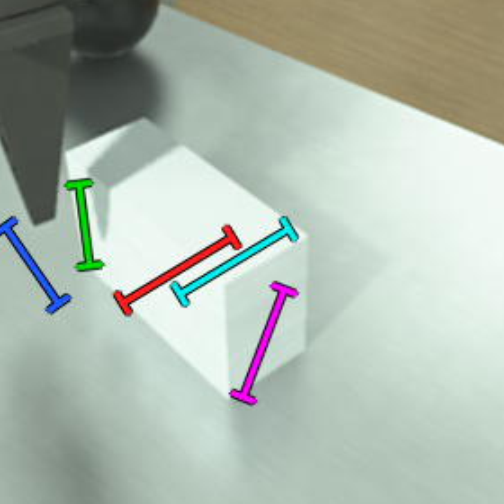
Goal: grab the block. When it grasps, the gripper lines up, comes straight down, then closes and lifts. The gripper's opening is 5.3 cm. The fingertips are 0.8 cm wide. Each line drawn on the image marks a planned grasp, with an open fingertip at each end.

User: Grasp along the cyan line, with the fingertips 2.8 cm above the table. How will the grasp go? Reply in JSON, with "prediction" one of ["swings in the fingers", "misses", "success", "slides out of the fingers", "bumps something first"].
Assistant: {"prediction": "bumps something first"}
